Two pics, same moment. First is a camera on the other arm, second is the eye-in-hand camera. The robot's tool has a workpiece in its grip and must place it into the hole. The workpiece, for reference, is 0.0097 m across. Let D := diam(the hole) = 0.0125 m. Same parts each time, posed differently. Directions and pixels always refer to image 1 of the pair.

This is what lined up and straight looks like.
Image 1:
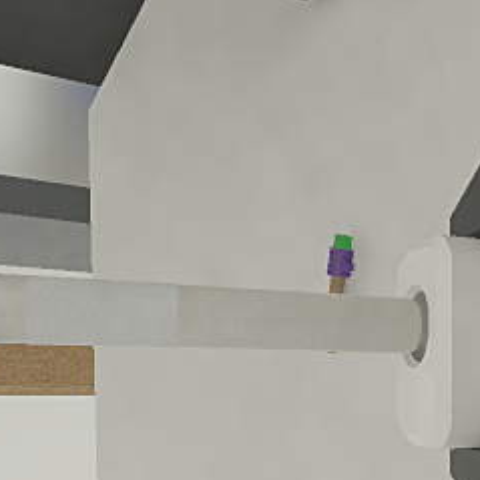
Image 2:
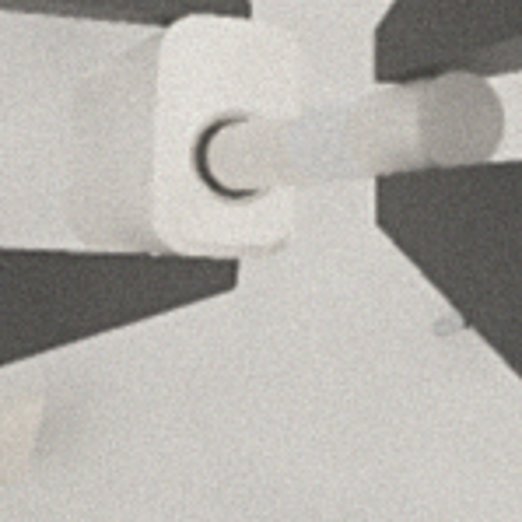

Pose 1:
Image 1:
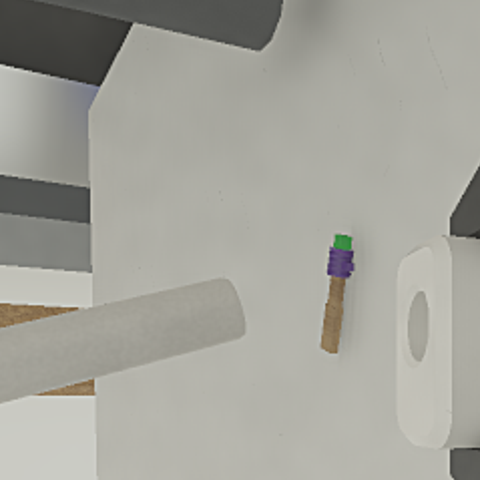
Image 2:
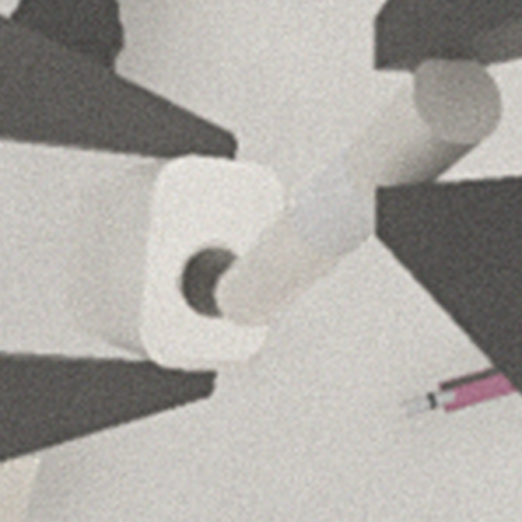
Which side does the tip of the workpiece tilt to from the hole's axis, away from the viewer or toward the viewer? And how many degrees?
4° away
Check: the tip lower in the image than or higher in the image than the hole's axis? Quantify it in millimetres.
1.8 mm higher
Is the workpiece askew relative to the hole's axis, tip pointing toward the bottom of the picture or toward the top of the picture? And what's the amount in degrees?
17° up
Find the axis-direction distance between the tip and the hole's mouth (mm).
30.3

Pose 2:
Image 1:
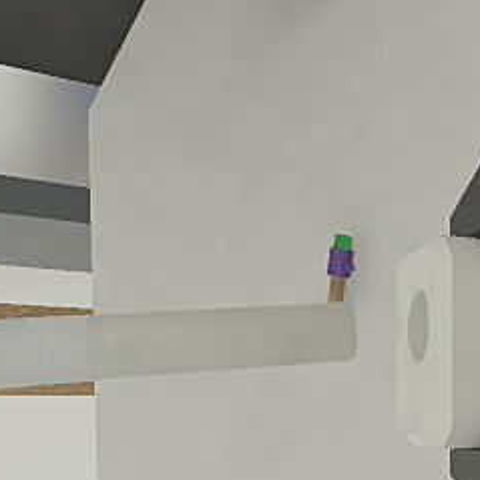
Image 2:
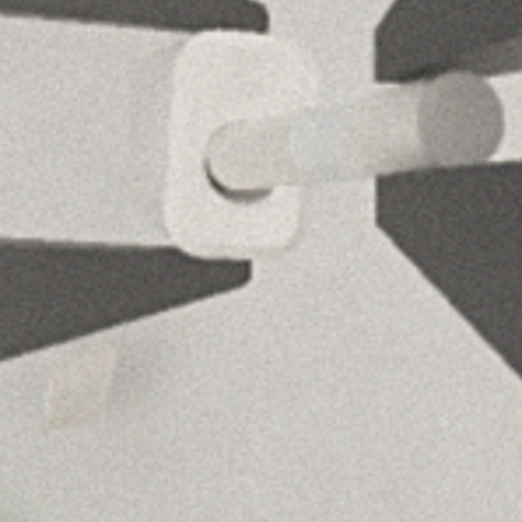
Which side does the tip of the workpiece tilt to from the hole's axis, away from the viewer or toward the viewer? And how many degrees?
6° toward
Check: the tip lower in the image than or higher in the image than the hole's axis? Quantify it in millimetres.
1.3 mm lower
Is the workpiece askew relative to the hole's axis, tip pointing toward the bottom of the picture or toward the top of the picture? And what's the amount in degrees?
6° up
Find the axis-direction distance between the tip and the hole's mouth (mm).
12.0

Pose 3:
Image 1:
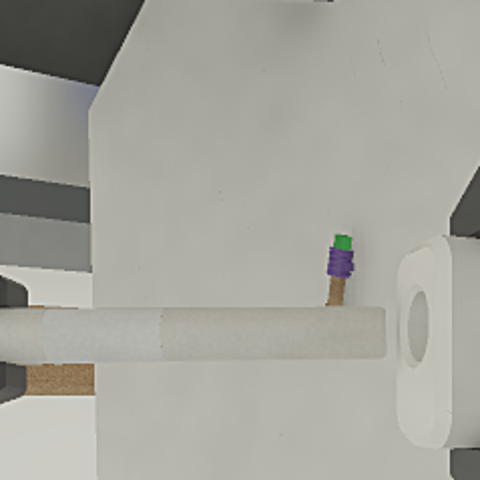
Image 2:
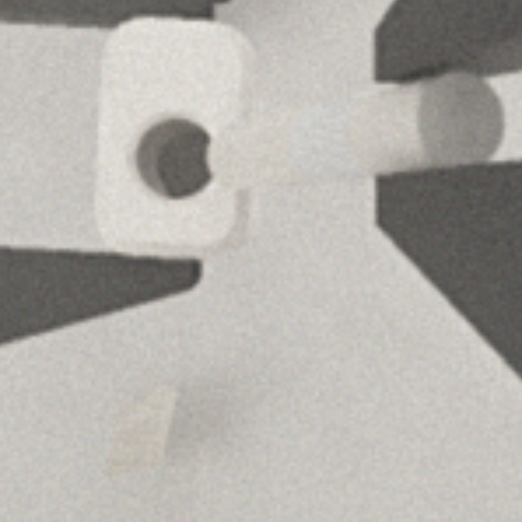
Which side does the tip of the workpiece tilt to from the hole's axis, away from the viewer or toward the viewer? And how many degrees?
19° toward
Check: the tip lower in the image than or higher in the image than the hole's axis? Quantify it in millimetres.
1.4 mm lower
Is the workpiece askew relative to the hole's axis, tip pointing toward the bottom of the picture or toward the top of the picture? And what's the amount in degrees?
3° up
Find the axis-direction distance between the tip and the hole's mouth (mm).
2.1

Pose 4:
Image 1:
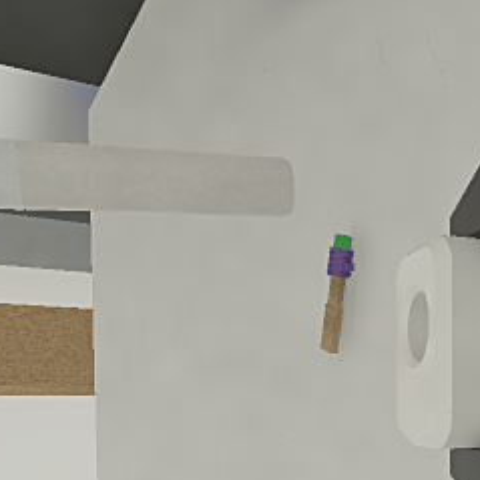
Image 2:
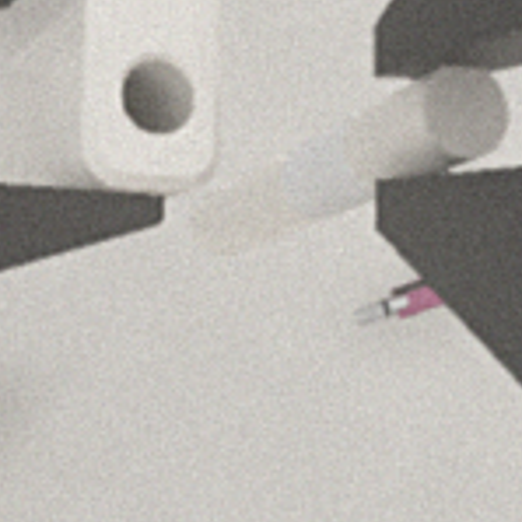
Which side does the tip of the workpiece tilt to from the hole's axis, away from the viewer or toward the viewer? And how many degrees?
1° away
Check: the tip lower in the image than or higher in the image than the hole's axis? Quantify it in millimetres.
21.6 mm higher
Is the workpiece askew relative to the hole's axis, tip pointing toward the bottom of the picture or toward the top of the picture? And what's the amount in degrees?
4° up
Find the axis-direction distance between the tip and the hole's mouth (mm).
20.9
